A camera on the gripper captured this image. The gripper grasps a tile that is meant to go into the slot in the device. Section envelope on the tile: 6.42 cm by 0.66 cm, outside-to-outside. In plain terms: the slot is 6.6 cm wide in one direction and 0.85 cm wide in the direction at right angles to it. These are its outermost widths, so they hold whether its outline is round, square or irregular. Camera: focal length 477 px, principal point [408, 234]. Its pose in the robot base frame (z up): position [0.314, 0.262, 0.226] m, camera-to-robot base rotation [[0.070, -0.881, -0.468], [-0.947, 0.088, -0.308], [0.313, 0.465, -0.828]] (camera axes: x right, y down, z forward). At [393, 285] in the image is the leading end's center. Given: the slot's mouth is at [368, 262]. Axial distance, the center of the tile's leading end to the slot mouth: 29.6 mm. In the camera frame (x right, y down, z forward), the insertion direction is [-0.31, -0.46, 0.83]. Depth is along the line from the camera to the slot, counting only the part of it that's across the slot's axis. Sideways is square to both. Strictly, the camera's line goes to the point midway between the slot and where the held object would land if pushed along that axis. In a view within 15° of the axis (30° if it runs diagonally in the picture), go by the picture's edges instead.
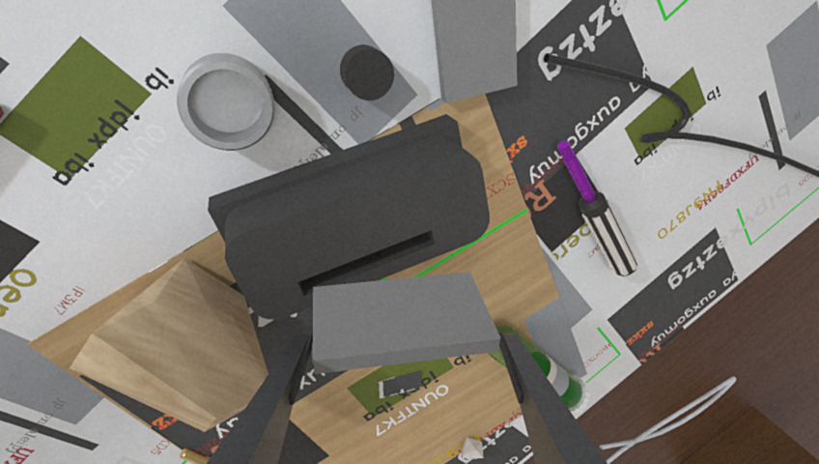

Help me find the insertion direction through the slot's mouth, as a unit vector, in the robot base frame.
[0.00, 0.00, -1.00]
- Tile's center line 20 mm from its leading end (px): [400, 318]
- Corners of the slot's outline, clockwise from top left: [297, 282], [431, 229], [435, 244], [303, 296]
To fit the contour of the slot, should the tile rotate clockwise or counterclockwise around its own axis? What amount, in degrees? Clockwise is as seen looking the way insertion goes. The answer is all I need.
Counterclockwise, 13°
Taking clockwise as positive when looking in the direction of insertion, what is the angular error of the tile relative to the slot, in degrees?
13°
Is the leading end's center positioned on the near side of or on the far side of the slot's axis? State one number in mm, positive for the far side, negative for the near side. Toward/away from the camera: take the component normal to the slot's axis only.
-4.8
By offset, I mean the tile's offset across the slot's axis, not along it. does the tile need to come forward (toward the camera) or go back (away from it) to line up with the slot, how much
back, 4.8 mm
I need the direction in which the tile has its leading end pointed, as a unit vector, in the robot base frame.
[0.06, -0.15, -0.99]
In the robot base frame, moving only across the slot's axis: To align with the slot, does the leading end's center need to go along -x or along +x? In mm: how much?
-x, 6.6 mm
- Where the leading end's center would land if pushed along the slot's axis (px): [375, 249]
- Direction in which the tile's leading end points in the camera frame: [-0.16, -0.52, 0.84]
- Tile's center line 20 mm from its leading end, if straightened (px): [408, 315]
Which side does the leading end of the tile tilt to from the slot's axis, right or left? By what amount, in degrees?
Right, 9°
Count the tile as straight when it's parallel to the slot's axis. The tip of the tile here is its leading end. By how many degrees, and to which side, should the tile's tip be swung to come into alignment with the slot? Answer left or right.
9 degrees, left
